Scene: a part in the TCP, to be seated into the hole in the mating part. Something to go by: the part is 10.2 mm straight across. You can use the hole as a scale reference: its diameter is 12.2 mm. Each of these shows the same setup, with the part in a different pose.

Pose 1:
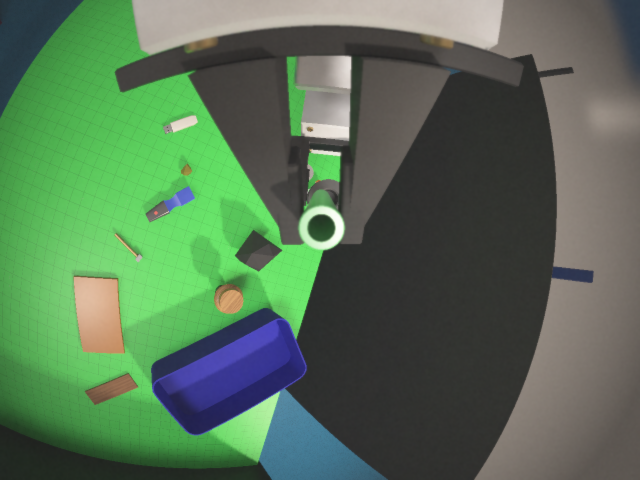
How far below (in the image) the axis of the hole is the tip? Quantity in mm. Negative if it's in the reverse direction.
-0.4
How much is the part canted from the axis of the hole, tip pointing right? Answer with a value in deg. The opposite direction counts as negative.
2
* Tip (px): (321, 198)
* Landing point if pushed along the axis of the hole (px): (320, 198)
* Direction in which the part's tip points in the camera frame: [0.00, -0.23, 0.97]

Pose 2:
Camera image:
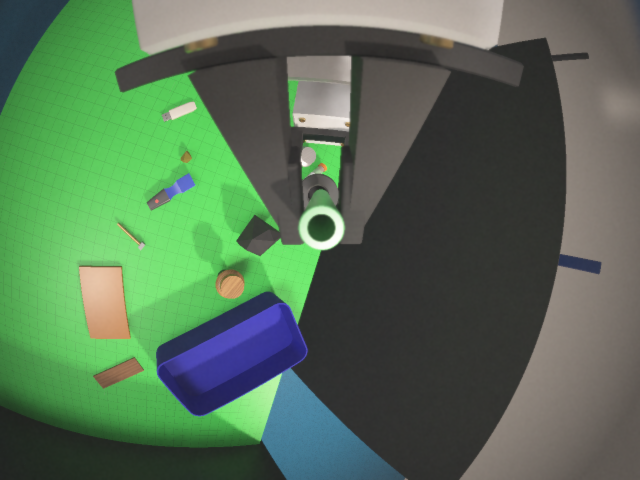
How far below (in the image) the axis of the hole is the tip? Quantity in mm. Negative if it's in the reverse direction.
1.2
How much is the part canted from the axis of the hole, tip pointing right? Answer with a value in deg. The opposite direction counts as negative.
0
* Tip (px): (321, 198)
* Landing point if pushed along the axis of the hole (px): (321, 197)
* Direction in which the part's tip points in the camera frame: [0.00, -0.23, 0.97]

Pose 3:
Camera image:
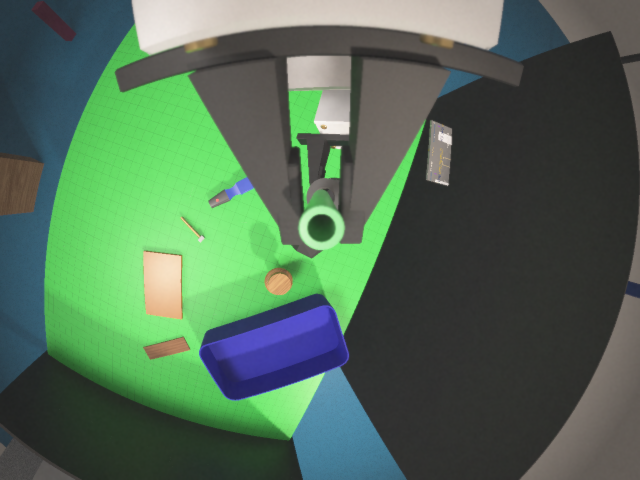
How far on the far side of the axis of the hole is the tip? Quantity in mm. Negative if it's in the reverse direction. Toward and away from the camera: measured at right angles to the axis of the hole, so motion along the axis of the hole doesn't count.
-1.7
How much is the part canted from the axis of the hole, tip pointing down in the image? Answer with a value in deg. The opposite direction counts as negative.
-4
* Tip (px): (321, 198)
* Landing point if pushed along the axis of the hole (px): (327, 197)
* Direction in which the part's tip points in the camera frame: [0.00, -0.23, 0.97]

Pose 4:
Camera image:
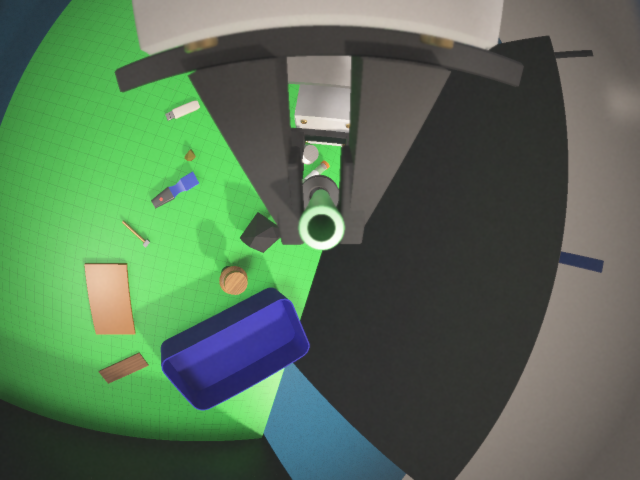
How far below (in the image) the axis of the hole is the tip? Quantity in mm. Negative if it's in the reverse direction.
0.0
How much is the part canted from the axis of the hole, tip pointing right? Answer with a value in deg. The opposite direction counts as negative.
-1
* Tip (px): (321, 198)
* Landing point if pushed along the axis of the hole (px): (321, 196)
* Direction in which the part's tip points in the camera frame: [0.00, -0.23, 0.97]
